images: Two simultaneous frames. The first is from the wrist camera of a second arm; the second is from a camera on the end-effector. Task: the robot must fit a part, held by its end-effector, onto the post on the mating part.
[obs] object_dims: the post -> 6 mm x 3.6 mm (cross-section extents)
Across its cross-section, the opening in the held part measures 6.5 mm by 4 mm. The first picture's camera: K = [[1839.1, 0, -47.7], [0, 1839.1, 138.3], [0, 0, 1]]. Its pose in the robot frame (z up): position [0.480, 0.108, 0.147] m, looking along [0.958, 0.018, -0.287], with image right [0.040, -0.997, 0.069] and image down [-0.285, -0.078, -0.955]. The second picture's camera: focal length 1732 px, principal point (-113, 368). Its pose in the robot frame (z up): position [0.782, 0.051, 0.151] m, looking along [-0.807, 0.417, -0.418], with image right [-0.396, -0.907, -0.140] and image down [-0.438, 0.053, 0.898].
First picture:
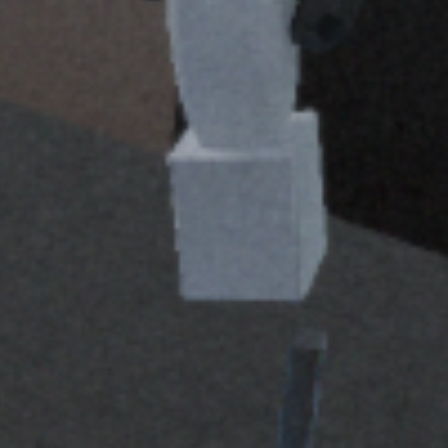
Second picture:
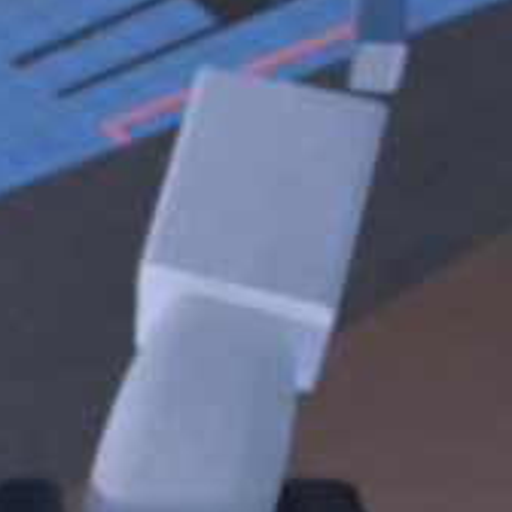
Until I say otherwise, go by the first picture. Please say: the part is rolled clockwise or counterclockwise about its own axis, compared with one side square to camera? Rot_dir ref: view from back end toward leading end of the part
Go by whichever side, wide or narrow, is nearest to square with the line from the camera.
Clockwise
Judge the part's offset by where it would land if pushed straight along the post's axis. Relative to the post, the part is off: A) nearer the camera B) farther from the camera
B
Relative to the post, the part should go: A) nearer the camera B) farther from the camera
A
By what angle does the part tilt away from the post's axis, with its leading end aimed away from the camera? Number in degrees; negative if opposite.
3
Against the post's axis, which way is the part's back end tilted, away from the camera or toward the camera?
Toward
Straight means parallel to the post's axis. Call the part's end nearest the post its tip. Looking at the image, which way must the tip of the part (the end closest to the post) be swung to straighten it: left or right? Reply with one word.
left
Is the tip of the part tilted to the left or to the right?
The tip is tilted to the right.
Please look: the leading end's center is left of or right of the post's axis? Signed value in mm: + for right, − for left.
-6.6
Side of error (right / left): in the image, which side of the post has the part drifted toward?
Left
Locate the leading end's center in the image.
(256, 273)
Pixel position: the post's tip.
(308, 338)
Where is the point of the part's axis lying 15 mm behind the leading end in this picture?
(245, 145)
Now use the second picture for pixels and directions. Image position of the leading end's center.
(283, 135)
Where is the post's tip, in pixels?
(377, 67)
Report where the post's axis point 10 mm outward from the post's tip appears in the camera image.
(374, 180)
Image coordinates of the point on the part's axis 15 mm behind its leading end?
(233, 314)
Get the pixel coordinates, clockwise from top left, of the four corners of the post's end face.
(358, 42), (407, 44), (395, 91), (348, 89)
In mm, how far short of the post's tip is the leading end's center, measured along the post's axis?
6.5 mm
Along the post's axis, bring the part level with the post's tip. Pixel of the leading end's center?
(287, 63)
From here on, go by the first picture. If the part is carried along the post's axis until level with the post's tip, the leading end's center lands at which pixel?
(249, 327)
